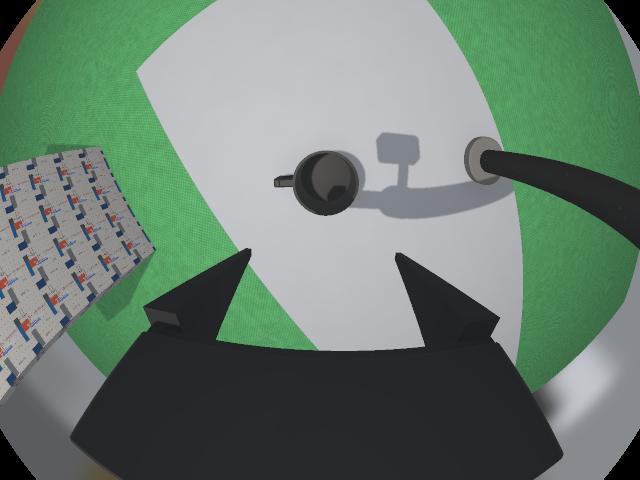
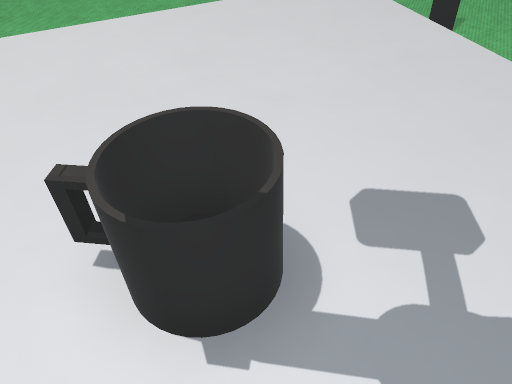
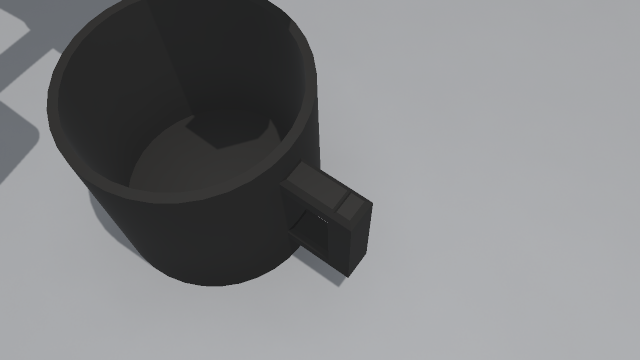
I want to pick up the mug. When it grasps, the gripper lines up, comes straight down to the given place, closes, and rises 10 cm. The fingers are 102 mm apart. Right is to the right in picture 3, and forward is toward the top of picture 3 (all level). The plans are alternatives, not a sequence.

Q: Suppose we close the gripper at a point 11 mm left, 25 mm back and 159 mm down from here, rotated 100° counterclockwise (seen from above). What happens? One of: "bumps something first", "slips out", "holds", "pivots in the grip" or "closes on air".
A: holds

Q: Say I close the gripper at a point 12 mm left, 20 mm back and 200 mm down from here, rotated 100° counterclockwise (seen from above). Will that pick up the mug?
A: Yes

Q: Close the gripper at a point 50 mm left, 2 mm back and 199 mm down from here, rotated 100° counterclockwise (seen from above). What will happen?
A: It slips out as the fingers close.
